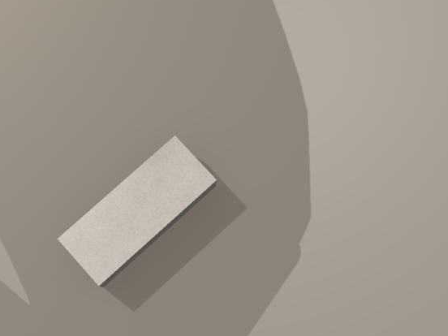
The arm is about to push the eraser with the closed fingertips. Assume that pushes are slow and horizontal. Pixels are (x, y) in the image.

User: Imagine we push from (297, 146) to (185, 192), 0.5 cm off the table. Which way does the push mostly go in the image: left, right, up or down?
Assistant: left

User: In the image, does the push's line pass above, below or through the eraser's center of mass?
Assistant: Through it

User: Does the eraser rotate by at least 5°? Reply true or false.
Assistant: false
